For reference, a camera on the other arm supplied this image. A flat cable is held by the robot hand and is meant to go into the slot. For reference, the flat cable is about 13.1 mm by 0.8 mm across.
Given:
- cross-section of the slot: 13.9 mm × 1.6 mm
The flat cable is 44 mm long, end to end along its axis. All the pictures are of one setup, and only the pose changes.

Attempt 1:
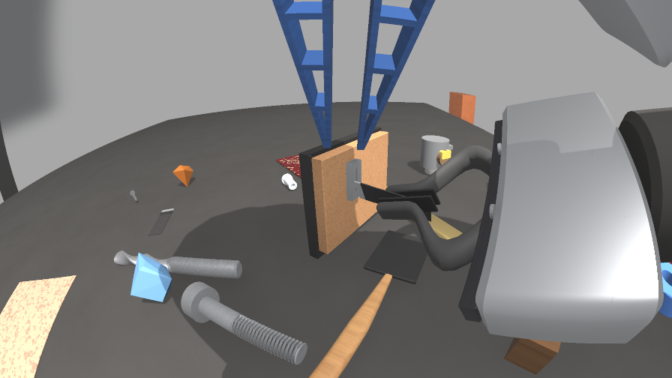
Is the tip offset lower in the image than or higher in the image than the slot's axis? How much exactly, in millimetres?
4.8 mm lower

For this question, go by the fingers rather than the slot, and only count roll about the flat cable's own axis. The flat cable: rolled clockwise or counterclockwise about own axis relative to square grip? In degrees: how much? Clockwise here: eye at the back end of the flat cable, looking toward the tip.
0 degrees

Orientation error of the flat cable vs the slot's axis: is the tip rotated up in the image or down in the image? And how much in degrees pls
2 degrees up

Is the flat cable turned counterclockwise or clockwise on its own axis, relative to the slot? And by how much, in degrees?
24 degrees counterclockwise

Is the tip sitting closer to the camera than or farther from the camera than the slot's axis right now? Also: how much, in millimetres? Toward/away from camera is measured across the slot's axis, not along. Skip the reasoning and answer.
0.3 mm closer
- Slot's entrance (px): (356, 180)
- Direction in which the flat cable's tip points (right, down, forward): [-0.75, -0.25, 0.61]

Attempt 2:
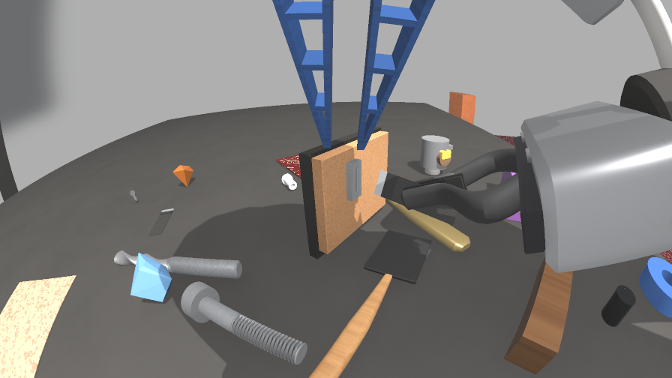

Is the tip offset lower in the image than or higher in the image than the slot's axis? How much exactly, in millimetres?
2.0 mm higher

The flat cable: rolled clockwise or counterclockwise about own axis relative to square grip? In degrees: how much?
17 degrees clockwise

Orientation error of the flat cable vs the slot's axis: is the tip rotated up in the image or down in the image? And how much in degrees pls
6 degrees up

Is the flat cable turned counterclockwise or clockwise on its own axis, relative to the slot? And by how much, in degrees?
17 degrees clockwise

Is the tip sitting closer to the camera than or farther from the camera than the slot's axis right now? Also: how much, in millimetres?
3.8 mm closer
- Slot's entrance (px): (356, 180)
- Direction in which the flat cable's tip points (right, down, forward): [-0.79, -0.33, 0.51]
